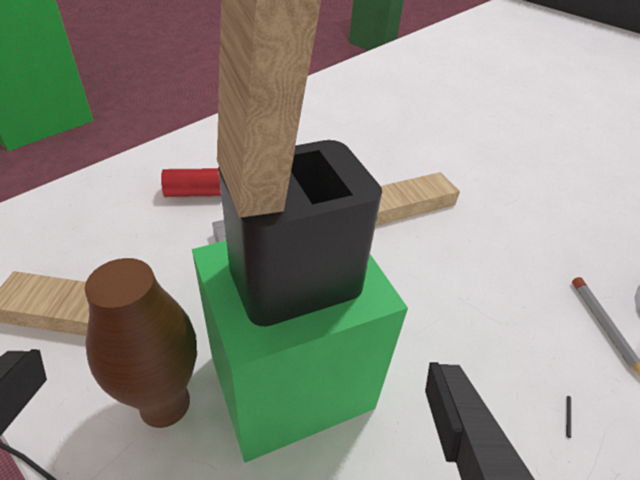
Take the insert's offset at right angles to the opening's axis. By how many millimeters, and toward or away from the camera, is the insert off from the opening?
11 mm toward the camera.

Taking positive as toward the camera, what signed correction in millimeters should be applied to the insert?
-11 mm

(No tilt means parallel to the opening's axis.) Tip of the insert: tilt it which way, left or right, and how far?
6.9° to the right

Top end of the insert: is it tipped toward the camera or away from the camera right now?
toward

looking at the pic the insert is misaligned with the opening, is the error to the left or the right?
to the left
